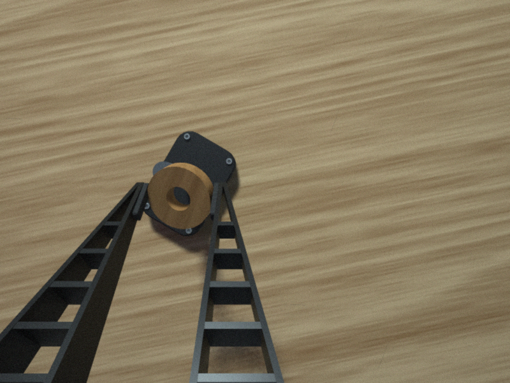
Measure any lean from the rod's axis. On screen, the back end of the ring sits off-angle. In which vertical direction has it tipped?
Down
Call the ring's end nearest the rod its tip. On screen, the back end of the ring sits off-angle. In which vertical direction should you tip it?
Up
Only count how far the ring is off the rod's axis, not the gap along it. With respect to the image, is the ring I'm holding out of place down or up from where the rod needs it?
down
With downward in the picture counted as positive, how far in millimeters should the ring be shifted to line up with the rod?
-8.3 mm
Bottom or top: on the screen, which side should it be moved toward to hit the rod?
top
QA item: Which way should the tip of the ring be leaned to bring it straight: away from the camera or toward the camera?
The tip should be leaned 9° away from the camera.
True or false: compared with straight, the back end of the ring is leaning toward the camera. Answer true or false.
false
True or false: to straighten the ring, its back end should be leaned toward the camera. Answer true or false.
true
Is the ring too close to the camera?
Yes.
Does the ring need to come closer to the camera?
No.
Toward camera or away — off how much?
12.2 mm toward the camera.
